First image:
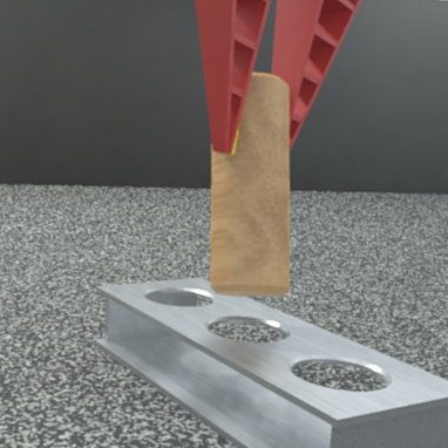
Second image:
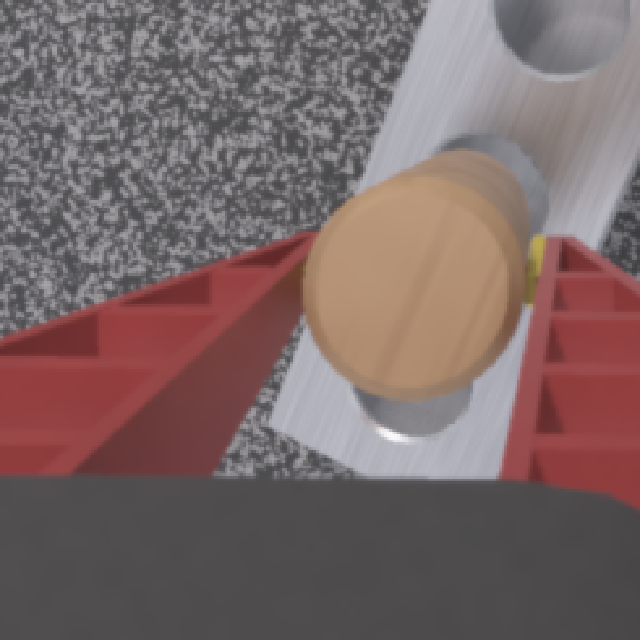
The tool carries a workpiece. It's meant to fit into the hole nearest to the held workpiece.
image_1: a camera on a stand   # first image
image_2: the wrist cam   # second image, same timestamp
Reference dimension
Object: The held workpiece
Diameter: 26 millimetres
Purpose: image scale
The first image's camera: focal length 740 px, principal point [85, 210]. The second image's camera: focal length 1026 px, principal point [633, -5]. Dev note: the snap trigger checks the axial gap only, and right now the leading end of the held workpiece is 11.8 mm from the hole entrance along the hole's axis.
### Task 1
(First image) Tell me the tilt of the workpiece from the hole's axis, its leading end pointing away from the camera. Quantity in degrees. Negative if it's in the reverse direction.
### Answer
-19
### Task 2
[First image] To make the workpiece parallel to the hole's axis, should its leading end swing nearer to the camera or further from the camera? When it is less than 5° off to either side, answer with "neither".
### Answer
Further
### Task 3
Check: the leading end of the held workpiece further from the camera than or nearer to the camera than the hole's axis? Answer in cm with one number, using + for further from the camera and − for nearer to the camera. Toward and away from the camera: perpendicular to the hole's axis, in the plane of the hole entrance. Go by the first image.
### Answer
0.0
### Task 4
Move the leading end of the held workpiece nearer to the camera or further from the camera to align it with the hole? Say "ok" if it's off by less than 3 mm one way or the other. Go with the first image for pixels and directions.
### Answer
ok
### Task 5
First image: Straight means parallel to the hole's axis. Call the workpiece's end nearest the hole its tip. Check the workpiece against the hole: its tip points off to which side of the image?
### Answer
Right
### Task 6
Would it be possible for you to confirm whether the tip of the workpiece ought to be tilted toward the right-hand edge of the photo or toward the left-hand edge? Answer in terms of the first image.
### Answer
It ought to be tilted toward the left-hand edge.
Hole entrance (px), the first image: [247, 328]
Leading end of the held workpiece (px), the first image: [249, 294]
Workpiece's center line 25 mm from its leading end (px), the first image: [249, 220]
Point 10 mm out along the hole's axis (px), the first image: [249, 299]
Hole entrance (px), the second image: [480, 200]
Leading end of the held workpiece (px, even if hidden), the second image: [460, 219]
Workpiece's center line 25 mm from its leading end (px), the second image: [449, 236]
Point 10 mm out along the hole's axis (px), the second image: [463, 216]
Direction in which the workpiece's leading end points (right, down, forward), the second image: [-0.09, 0.10, 0.99]
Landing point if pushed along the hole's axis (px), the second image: [480, 200]
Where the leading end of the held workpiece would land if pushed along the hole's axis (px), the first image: [246, 328]
